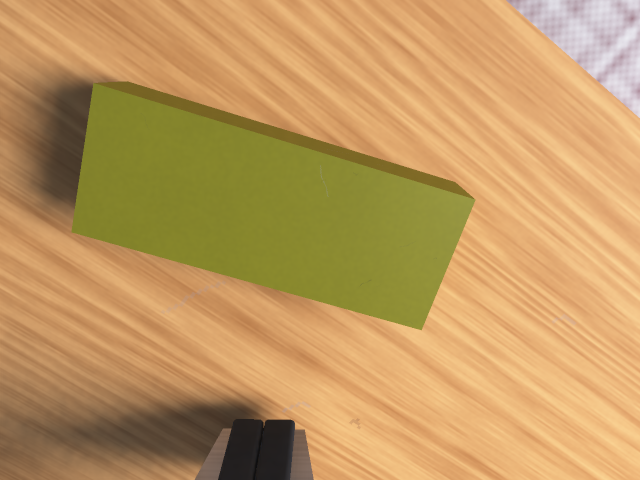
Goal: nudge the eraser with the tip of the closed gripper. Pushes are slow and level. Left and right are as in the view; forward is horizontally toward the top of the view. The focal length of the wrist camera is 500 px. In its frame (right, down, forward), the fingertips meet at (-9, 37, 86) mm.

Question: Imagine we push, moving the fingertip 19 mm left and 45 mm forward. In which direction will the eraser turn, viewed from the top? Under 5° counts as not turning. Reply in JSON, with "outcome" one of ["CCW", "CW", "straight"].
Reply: {"outcome": "CW"}
